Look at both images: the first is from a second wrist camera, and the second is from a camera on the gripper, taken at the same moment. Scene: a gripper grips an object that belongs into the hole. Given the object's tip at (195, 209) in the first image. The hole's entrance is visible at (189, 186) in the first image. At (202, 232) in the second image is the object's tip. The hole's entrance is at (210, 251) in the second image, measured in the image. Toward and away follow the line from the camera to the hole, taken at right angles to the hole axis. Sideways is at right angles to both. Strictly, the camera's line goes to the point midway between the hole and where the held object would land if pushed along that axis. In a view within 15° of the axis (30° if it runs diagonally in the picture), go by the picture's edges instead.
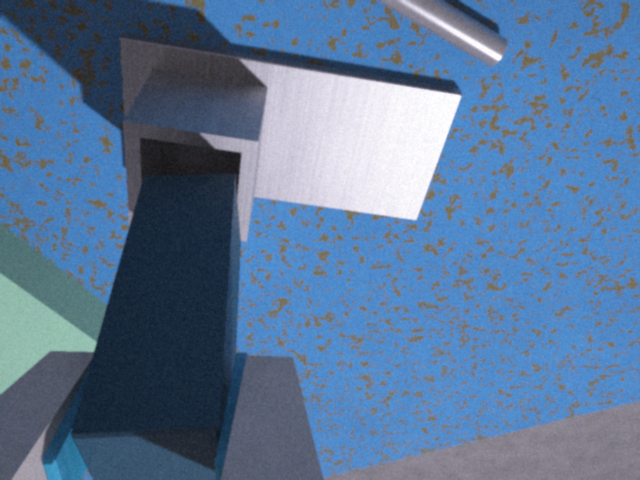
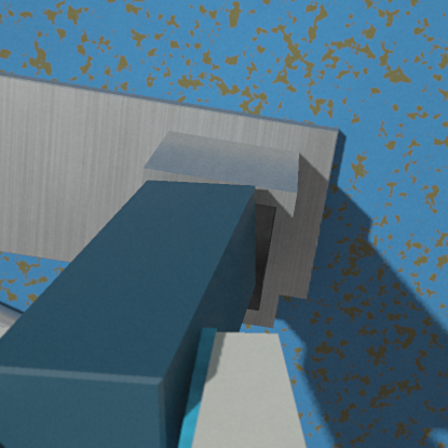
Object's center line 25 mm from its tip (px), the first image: (183, 288)
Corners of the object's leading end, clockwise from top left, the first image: (146, 176), (233, 174), (238, 239), (160, 241)
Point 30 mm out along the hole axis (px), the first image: (160, 279)
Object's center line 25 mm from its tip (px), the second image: (166, 295)
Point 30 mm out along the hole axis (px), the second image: (185, 333)
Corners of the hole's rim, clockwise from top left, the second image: (159, 187), (276, 206), (259, 310), (147, 293)
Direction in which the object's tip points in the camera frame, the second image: [0.09, -0.31, 0.95]
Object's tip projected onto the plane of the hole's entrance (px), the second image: (204, 227)
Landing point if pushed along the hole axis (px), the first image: (197, 203)
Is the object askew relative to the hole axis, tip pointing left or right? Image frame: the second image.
Right
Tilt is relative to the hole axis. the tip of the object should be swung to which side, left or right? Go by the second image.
left
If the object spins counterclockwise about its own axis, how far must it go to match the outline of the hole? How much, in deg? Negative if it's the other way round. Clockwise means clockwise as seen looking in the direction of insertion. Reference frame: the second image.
-8.2
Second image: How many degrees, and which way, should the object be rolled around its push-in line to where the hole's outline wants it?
8.2° clockwise.
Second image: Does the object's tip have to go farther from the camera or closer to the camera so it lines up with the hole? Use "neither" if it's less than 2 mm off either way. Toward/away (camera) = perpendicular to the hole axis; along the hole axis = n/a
Farther
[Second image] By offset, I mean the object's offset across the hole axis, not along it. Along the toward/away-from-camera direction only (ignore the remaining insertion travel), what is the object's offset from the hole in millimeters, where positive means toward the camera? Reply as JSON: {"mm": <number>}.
{"mm": 4.1}
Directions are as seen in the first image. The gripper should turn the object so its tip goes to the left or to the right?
So the tip goes to the right.
